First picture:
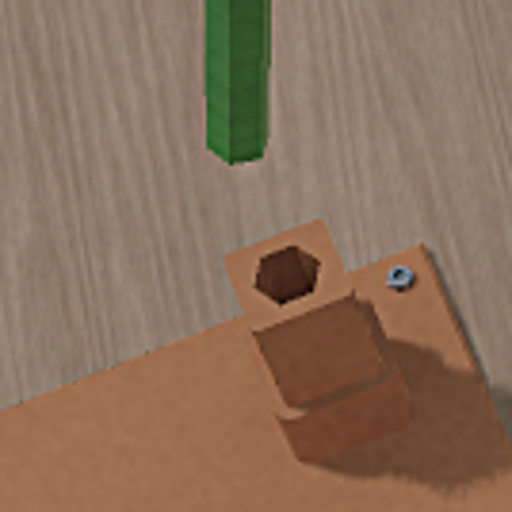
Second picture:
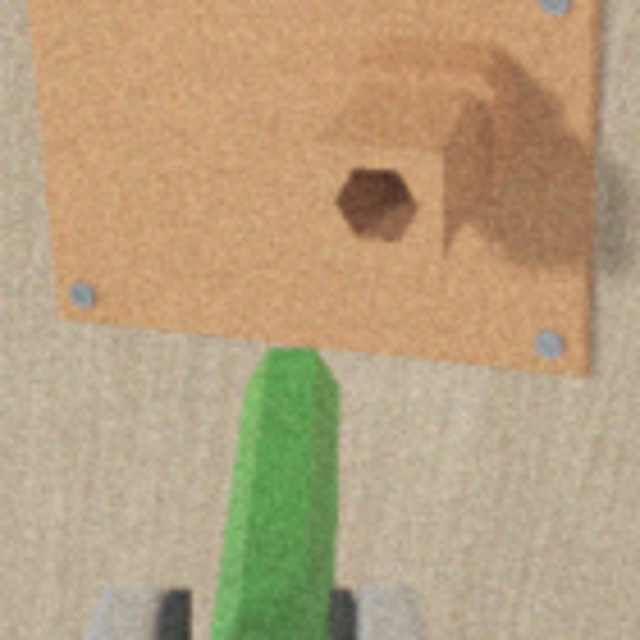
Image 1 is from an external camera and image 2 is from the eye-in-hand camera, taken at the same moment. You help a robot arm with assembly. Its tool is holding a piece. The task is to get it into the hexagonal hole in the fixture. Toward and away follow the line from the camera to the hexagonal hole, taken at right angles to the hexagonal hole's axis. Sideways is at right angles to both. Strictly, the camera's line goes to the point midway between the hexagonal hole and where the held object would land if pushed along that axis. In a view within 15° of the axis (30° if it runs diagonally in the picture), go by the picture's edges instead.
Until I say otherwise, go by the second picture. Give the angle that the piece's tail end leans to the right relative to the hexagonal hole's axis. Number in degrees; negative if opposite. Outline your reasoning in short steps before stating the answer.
Leading end at (292, 383)
30 mm back along its center line: (276, 580)
If it were straight, that would be at (176, 580)
The difference has a component of 85.5 px to the right
At about 13.13 px/mm, that's 85.5 / 13.13 = 6.5 mm
Its tail end leans asin(6.5 / 30) = 13° that way, so its leading end points to the left
Answer: 13
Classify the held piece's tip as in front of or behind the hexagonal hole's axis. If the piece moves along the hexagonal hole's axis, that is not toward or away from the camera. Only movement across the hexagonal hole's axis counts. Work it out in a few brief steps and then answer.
The second picture: leading end at (292, 383), hexagonal hole at (376, 204)
The first picture: leading end at (237, 142), hexagonal hole at (287, 274)
Let g be the gap along the axis, d the offset away from the second picture's camera, and s the offset to the right in the second picture
s ≈ 2.2 mm
In the second picture it looks 18.5 mm out along the axis: 0.47 g + 0.88 d - 0.01 s = 18.5
In the first picture it looks 19.0 mm out along the axis: 0.58 g - 0.7 d - 0.41 s = 19.0
Solving: g = 36.3 mm, d = 1.7 mm
Answer: Behind
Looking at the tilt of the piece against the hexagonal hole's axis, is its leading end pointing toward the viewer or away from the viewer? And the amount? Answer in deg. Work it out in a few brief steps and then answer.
Leading end at (292, 383)
30 mm back along its center line: (276, 580)
If it were straight, that would be at (176, 580)
The difference has a component of 44.6 px toward the viewer
At about 10.27 px/mm, that's 44.6 / 10.27 = 4.3 mm
Its tail end leans asin(4.3 / 30) = 8° that way, so its leading end points away from the viewer
Answer: Away, 8°
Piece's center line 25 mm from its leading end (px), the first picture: (237, 17)
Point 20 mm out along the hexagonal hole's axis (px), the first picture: (253, 197)
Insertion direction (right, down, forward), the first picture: [0.06, 0.40, 0.91]
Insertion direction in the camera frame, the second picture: [0.25, -0.30, 0.92]
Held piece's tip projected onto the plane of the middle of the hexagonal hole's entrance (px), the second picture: (385, 226)
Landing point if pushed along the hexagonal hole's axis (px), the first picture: (299, 286)
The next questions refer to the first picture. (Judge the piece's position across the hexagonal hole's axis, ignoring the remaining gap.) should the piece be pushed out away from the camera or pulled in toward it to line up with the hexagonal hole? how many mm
pushed out away from the camera, 2.6 mm
